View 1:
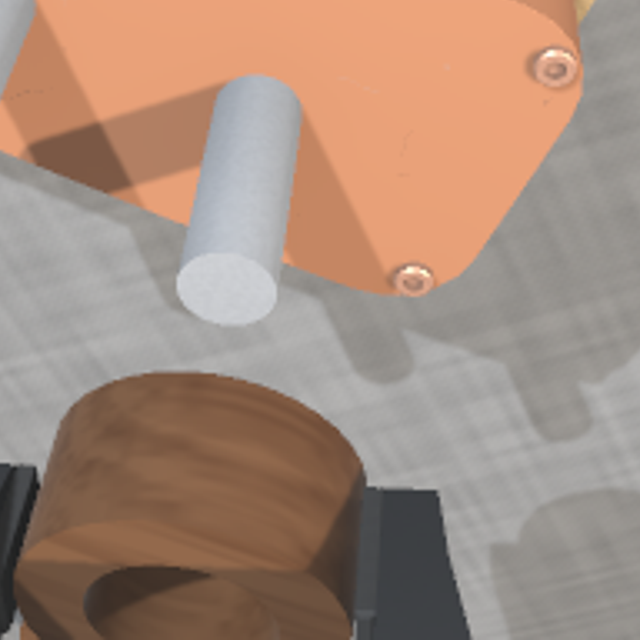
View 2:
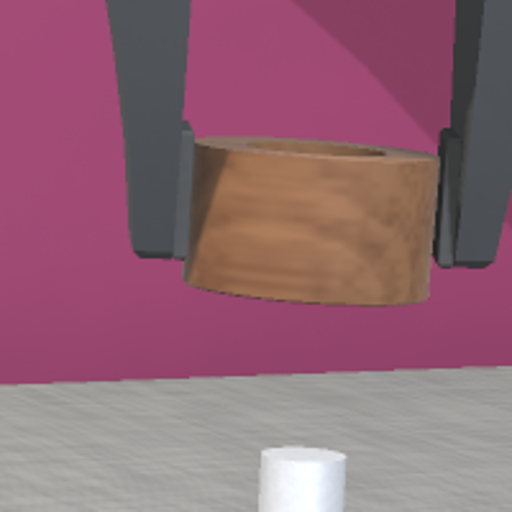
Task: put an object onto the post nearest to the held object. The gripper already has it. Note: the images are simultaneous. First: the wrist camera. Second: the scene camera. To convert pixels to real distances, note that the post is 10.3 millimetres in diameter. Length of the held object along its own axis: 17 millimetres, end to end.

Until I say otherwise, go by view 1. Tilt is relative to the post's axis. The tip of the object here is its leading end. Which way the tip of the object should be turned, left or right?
It should be turned to the left.
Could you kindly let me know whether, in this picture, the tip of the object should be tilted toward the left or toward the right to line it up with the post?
The tip should be tilted toward the left.
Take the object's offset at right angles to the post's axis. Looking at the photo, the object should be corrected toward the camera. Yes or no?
Yes
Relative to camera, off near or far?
Far
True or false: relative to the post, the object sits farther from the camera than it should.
True
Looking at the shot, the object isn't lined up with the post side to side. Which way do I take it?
Left
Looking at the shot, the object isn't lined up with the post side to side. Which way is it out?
Right
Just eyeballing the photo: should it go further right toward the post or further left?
It should go further left.
